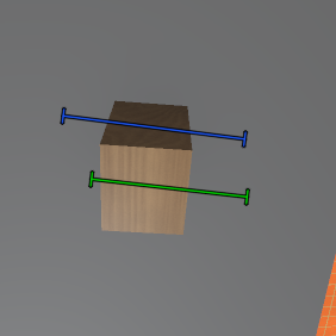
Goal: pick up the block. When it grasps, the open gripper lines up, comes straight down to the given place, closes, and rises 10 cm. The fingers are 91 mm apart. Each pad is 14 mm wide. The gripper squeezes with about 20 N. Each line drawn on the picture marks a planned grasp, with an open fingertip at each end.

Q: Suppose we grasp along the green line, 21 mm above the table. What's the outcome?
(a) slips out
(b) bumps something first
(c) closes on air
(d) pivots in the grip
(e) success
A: e
